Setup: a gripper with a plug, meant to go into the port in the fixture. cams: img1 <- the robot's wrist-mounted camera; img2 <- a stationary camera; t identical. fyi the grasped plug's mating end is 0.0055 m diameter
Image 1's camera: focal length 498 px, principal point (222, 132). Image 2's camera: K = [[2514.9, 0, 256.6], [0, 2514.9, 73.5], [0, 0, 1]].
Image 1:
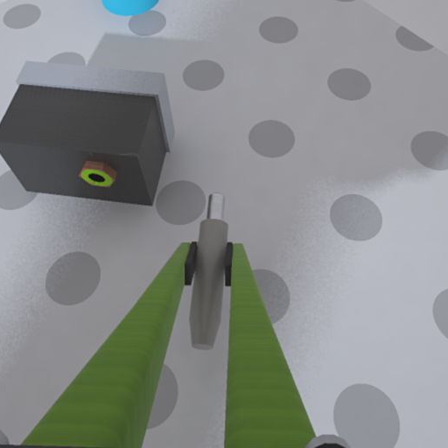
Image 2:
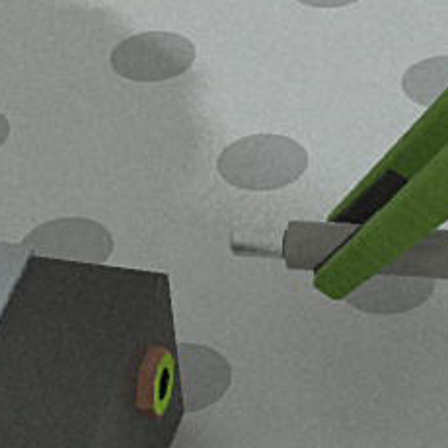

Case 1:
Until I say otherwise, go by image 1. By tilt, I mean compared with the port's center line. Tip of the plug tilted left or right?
Left
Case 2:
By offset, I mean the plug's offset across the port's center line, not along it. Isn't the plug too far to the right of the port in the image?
Yes
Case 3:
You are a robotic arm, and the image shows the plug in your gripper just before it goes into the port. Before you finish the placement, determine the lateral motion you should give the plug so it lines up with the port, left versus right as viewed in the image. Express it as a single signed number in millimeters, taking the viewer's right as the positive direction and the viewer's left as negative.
-40 mm
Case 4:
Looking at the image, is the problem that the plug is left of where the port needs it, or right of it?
It's right of it.
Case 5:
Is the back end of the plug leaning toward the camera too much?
Yes
